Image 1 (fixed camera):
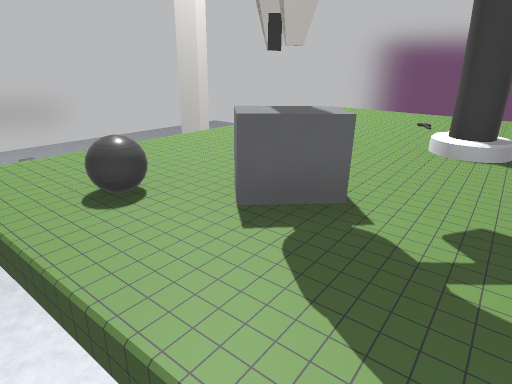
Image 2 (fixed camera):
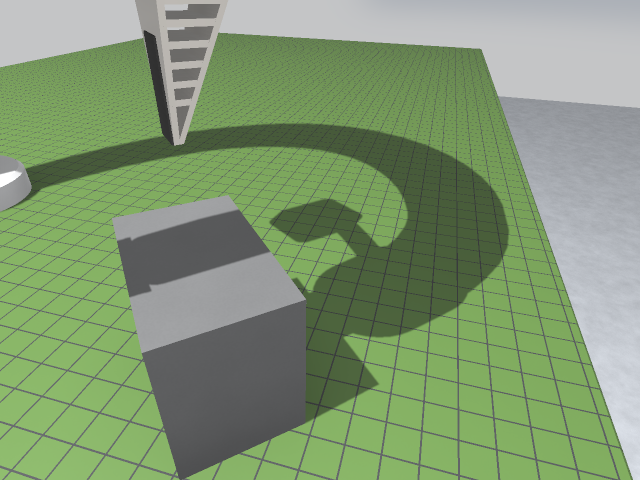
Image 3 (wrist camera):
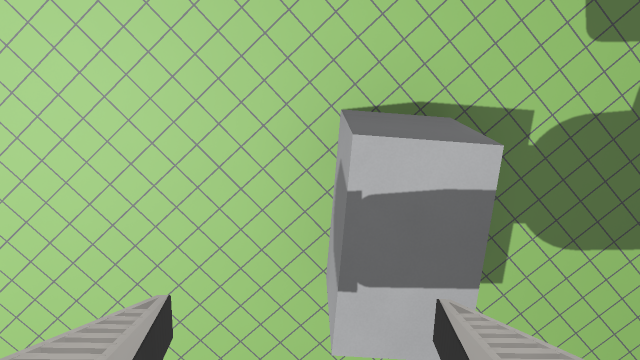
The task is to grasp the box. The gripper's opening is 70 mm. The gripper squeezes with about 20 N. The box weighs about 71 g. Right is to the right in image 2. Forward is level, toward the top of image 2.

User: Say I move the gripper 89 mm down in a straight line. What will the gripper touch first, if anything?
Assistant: The box
